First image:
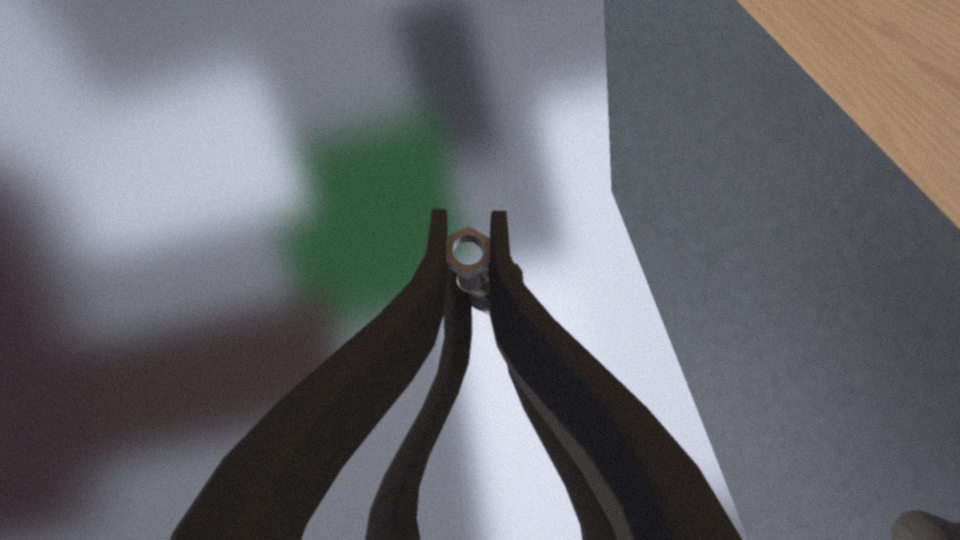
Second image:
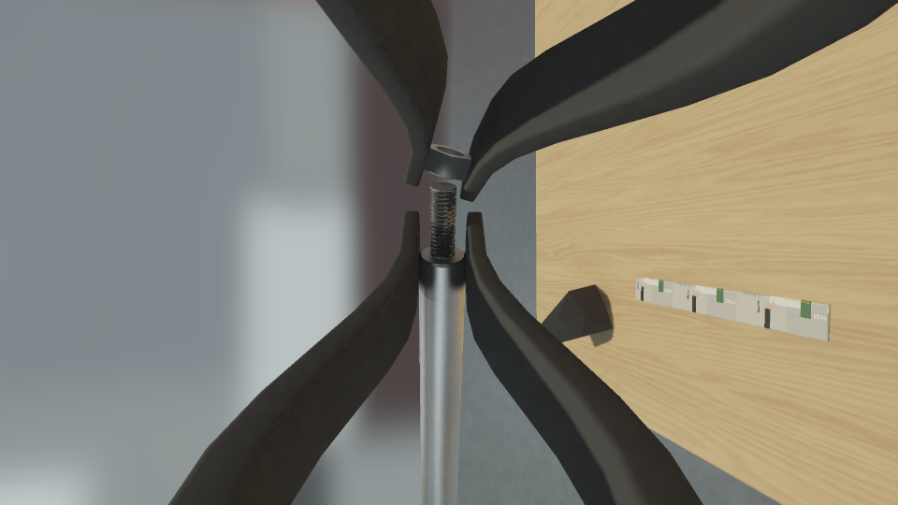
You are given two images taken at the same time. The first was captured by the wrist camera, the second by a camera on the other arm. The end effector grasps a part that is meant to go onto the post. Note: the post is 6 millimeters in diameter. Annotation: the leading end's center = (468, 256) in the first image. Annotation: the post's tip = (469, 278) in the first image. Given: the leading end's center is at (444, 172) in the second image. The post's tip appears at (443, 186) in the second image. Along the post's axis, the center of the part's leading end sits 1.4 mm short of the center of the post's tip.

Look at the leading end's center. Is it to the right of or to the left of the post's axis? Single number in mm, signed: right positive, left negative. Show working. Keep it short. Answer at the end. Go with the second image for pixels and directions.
Leading end at (444, 172), post at (443, 186)
Gap along the axis ≈ 1.4 mm
Pushed straight on, it lands at (443, 179)
Its miss has a component of 0.3 px right
Scale that way ≈ 4.46 px/mm
Offset = 0.3 / 4.46 = 0.1 mm
So: 0.1
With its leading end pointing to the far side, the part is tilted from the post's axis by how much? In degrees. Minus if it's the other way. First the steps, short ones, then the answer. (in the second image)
If it were straight, the part would be seen about 73° from end-on
It's seen about 77° from end-on
Its back end leans 77 - 73 = 4° to the far side, so its leading end points to the near side
So: -4
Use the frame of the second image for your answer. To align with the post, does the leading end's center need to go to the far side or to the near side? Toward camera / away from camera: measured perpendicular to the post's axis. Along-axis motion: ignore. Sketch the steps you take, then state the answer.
The second image: leading end at (444, 172), post at (443, 186)
The first image: leading end at (468, 256), post at (469, 278)
Let g be the gap along the axis, d the offset away from the second image's camera, and s the offset to the right in the second image
s ≈ 0.1 mm
In the second image it looks 3.0 mm out along the axis: 0.95 g + 0.32 d = 3.0
In the first image it looks -4.2 mm across the axis (down is positive): -0.82 d - 0.57 s = -4.2
Solving: g = 1.5 mm, d = 5.1 mm
So: Near side
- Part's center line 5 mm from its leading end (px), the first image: (468, 249)
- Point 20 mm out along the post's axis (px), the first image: (442, 261)
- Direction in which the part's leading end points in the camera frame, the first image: [-0.03, 0.25, 0.97]
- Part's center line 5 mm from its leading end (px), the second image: (450, 151)
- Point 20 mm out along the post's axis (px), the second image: (444, 90)
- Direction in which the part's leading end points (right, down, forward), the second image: [-0.28, 0.89, 0.37]
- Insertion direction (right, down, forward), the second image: [-0.02, 0.89, 0.45]
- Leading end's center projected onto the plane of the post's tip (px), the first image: (469, 257)
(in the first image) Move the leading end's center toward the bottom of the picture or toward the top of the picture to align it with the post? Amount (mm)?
Down, 5.0 mm
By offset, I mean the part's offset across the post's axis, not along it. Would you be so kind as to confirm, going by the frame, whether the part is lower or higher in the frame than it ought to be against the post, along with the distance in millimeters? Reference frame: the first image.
Higher, 5.0 mm
